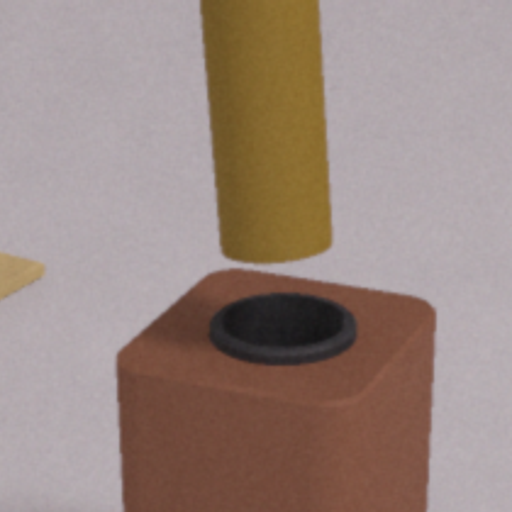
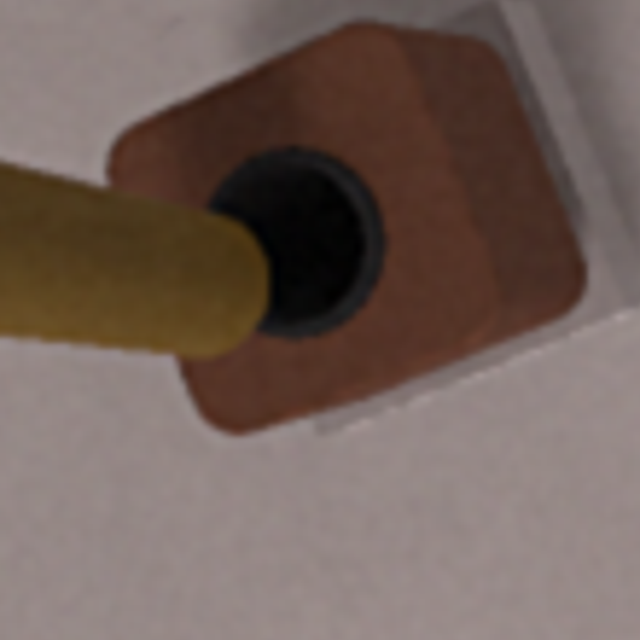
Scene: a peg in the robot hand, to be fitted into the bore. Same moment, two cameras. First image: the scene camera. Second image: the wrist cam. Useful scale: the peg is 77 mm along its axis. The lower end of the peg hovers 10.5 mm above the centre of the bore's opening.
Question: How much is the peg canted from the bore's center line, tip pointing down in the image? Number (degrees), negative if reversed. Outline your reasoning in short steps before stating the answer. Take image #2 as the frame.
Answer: Tip at (200, 285)
30 mm back along its center line: (53, 259)
If it were straight, that would be at (48, 306)
The difference has a component of 46.0 px up in the image
At about 14.4 px/mm, that's 46.0 / 14.4 = 3.2 mm
Its tail end leans asin(3.2 / 30) = 6° that way, so its tip points down in the image
Final answer: 6
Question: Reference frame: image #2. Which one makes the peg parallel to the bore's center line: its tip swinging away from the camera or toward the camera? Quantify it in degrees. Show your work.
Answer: If it were straight, the peg would be seen about 21° from end-on
It's seen about 20° from end-on
Its tail end leans 21 - 20 = 1° toward the camera, so its tip points away from the camera
Final answer: Toward, 1°
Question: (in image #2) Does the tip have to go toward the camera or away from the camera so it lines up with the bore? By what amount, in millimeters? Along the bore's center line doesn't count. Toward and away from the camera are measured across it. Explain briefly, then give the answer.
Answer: Image #2: tip at (200, 285), bore at (288, 243)
Image #1: tip at (276, 246), bore at (283, 320)
Let g be the gap along the axis, d the offset away from image #2's camera, and s the offset downward in image #2
s ≈ 2.5 mm
In image #2 it looks 7.4 mm out along the axis: 0.32 g + 0.95 d - 0.02 s = 7.4
In image #1 it looks 7.6 mm out along the axis: 0.91 g - 0.32 d - 0.26 s = 7.6
Solving: g = 10.6 mm, d = 4.3 mm
Final answer: Toward, 4.3 mm
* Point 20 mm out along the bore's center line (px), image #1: (283, 140)
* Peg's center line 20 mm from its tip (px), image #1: (262, 49)
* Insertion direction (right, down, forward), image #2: [0.50, 0.00, 0.86]
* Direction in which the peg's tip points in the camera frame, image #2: [0.49, 0.10, 0.86]
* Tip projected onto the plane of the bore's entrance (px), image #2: (244, 279)
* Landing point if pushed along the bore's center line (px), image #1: (276, 340)
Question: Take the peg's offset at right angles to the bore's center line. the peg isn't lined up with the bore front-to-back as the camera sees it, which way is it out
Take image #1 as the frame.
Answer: forward, toward the camera
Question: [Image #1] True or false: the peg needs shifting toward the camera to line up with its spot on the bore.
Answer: False
